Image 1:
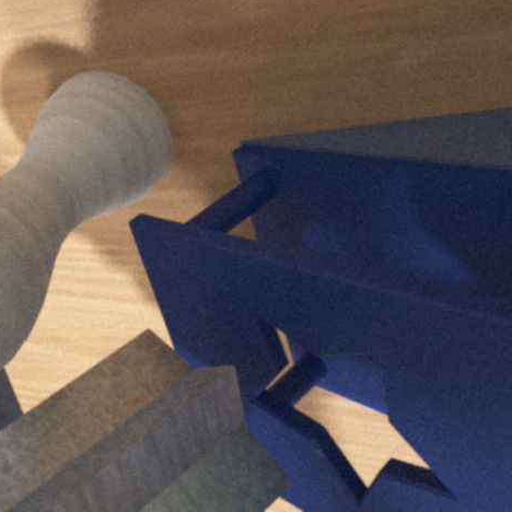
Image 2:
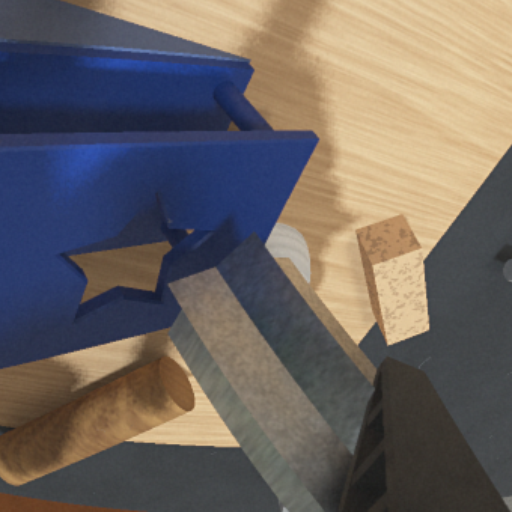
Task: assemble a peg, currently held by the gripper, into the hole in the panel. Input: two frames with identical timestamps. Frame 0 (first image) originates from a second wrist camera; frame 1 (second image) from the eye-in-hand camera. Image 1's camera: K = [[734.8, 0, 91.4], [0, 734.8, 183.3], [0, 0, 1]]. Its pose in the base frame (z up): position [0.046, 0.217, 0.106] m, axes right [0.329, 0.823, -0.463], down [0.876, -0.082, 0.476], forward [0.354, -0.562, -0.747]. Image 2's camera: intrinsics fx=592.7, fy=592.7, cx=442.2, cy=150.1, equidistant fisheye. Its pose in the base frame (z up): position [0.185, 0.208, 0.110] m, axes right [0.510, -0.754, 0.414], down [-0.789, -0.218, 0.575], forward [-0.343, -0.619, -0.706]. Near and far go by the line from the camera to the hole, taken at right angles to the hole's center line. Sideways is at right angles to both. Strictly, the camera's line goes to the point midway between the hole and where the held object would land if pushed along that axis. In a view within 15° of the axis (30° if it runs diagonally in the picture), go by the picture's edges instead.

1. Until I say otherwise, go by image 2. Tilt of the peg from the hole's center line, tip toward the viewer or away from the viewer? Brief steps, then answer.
If it were straight, the peg would be seen about 62° from end-on
It's seen about 65° from end-on
Its back end leans 65 - 62 = 3° away from the viewer, so its tip points toward the viewer
So: toward
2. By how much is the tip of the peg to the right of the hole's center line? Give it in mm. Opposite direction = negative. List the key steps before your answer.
Tip at (224, 285), hole at (134, 264)
Gap along the axis ≈ 8.5 mm
Pushed straight in, it lands at (200, 252)
Its miss has a component of 61.7 px to the right
Scale that way ≈ 5.54 px/mm
Offset = 61.7 / 5.54 = 11.1 mm
So: 11.1
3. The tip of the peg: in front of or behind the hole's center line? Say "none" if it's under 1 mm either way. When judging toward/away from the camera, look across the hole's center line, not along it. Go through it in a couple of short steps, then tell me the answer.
Image 2: tip at (224, 285), hole at (134, 264)
Image 1: tip at (208, 415), hole at (331, 413)
Let g be the gap along the axis, d the offset away from image 2's camera, and s the offset to the right in image 2
s ≈ 11.1 mm
In image 2 it looks 11.3 mm out along the axis: 0.83 g + 0.56 d - 0.04 s = 11.3
In image 1 it looks -10.7 mm across the axis (right is positive): -0.97 d - 0.24 s = -10.7
Solving: g = 8.6 mm, d = 8.3 mm
So: behind
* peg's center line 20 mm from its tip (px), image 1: (95, 507)
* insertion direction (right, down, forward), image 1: [0.75, -0.47, 0.46]
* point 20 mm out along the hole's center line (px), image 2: (193, 357)
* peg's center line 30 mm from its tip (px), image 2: (324, 425)
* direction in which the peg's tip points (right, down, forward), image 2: [-0.65, -0.66, 0.38]
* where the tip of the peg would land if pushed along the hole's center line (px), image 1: (249, 378)
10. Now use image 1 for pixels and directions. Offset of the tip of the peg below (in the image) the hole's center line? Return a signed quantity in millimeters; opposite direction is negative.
-10.2
